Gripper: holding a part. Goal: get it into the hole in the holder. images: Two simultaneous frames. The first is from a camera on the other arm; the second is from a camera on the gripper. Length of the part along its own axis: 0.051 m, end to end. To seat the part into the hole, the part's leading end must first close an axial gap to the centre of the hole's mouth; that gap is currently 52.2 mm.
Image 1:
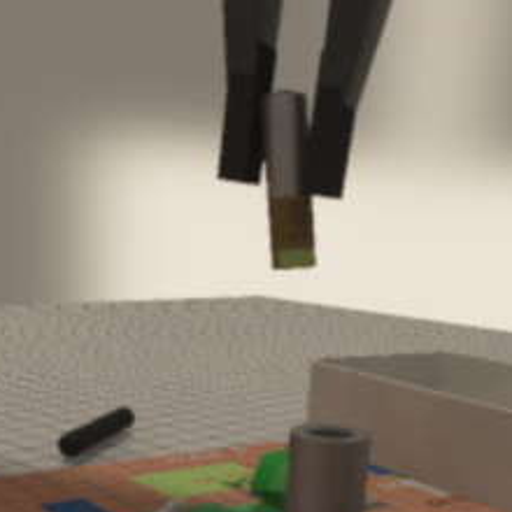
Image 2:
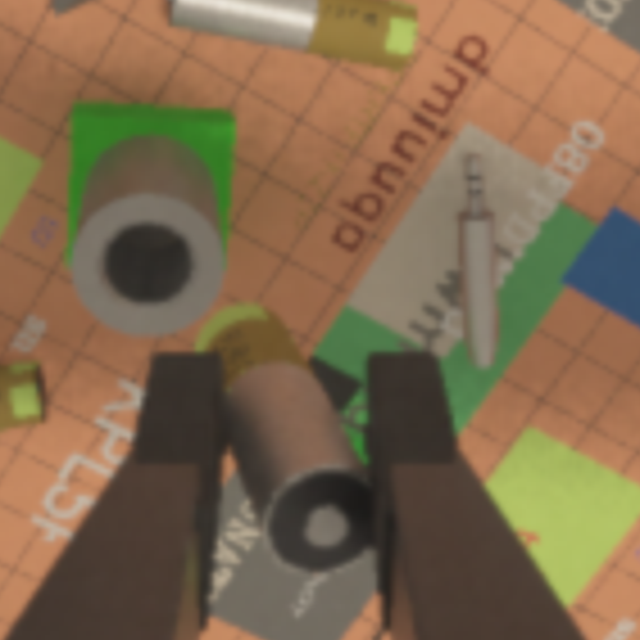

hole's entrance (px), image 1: [330, 432]
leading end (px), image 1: [294, 268]
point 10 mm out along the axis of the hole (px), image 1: [332, 402]
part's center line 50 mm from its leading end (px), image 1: [283, 95]
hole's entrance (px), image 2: [148, 266]
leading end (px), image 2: [242, 348]
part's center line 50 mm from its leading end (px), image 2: [324, 522]
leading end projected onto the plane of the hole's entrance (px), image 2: [227, 231]
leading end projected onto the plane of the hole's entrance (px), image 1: [284, 430]
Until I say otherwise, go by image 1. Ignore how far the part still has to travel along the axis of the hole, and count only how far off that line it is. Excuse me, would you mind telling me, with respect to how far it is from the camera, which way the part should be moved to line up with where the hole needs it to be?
Farther from the camera
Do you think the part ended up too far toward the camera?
Yes
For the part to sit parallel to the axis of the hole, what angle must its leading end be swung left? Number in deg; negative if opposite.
7.2
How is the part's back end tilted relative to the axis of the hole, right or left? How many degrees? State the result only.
left, 7.2 degrees
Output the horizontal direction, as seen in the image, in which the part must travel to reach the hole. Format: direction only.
right
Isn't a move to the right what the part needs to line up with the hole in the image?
Yes
